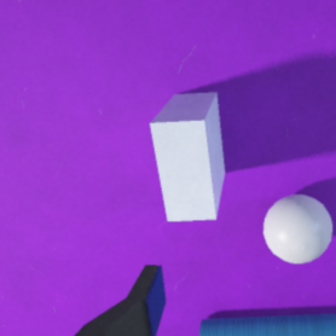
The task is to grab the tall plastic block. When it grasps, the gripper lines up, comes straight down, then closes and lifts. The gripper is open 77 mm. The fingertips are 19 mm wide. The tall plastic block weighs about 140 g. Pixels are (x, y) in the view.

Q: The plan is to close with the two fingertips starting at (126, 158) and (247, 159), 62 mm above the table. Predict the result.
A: It's held firmly, and lifts cleanly.
